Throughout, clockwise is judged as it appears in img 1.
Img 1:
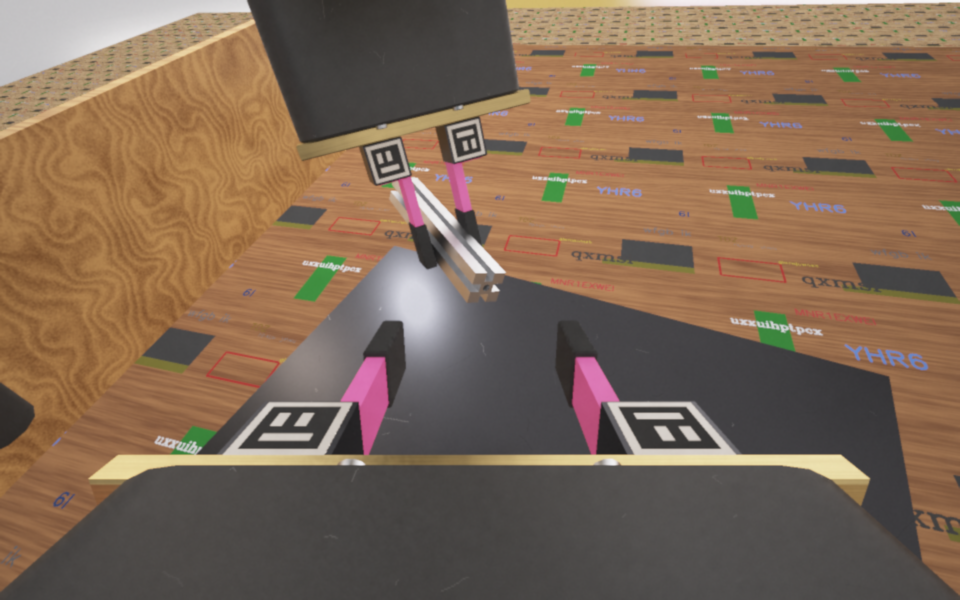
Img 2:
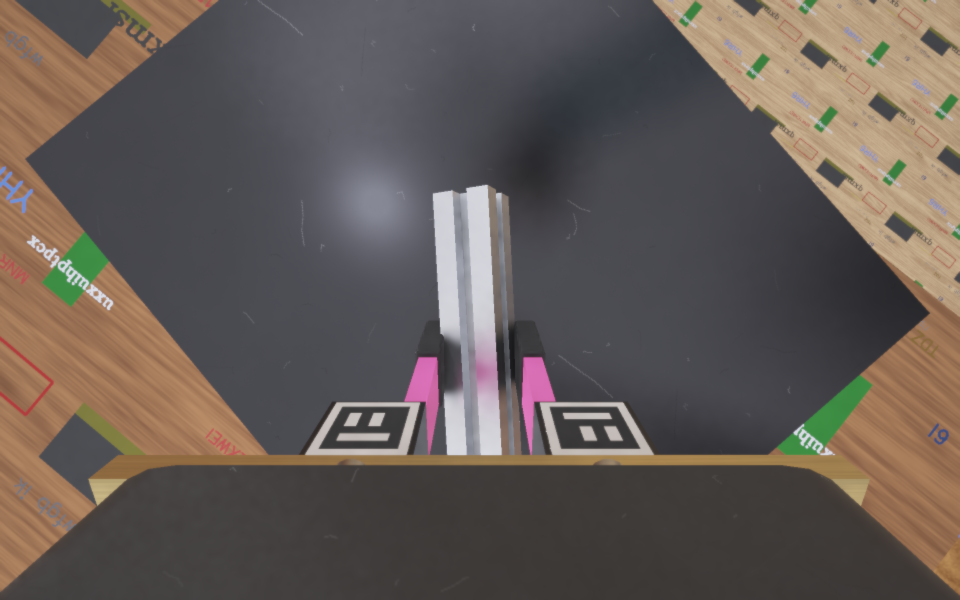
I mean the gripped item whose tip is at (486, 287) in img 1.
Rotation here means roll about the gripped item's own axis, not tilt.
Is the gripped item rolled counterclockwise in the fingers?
no
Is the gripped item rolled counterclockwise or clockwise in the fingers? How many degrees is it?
clockwise, 22.9°
